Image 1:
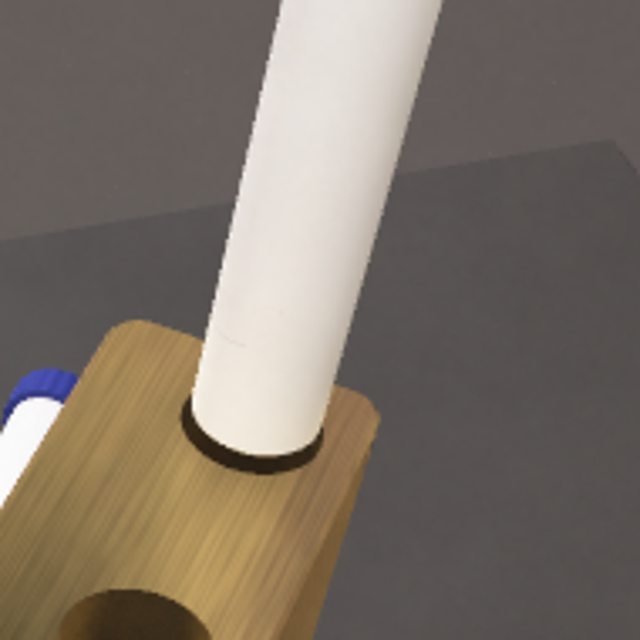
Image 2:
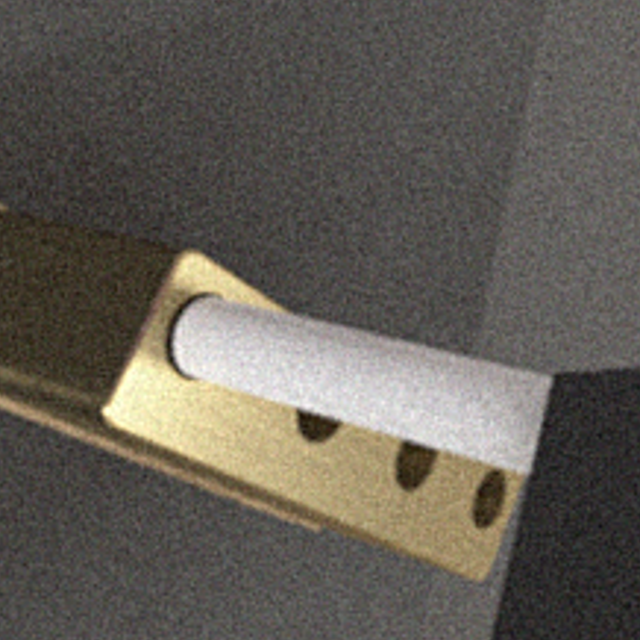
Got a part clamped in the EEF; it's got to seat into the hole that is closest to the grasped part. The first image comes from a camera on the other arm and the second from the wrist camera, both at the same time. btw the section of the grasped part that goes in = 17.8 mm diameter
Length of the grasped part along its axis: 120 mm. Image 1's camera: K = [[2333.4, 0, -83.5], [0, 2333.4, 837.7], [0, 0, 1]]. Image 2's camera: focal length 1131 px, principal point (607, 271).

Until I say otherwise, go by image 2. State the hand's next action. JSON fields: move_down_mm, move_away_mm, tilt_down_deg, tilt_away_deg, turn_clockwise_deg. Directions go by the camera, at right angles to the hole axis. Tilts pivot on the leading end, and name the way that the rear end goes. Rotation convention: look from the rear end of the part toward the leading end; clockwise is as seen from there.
{"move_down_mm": 0.2, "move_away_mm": 0.6, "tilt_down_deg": 0, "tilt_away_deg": 0, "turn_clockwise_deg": 0}
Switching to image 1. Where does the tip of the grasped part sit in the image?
(255, 416)
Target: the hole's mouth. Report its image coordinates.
(252, 425)
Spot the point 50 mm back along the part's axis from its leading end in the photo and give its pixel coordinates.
(337, 95)
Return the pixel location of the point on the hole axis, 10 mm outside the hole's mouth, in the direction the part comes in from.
(266, 367)
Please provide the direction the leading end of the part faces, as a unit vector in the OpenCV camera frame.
[-0.08, 0.62, 0.78]
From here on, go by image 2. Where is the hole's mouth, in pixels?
(202, 336)
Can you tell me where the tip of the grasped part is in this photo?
(203, 336)
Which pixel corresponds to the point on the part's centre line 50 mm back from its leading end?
(386, 384)
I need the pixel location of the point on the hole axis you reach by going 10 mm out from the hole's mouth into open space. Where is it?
(235, 345)
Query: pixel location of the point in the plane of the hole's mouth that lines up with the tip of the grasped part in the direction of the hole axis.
(200, 335)
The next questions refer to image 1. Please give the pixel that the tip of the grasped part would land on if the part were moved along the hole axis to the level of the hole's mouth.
(253, 422)
